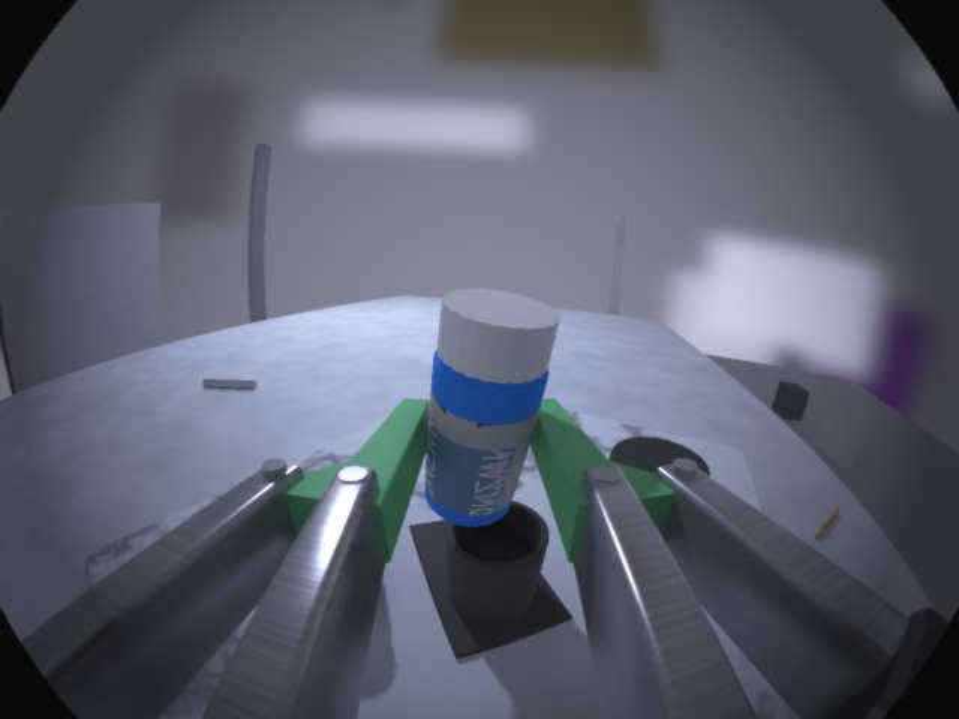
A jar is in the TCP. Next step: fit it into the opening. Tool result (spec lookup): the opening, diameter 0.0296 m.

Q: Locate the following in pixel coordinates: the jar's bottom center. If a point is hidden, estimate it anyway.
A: x=467, y=495
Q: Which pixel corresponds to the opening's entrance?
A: x=497, y=529
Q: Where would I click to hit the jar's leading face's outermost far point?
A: x=471, y=469
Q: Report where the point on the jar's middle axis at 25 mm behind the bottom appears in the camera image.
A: x=478, y=436
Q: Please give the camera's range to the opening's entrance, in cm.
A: 11.5 cm
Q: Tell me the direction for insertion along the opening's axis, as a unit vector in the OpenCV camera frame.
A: [-0.05, 0.96, 0.27]
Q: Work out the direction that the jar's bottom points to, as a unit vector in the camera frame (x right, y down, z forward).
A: [-0.14, 0.88, 0.45]
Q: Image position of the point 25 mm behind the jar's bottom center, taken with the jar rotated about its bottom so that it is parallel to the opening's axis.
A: x=470, y=426
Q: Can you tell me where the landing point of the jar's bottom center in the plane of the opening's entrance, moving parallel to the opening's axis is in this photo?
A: x=466, y=520
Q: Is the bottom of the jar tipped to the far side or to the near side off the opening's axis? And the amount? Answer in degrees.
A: 10.7 degrees to the far side
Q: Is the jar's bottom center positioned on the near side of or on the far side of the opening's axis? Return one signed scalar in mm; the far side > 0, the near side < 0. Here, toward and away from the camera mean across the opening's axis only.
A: +3
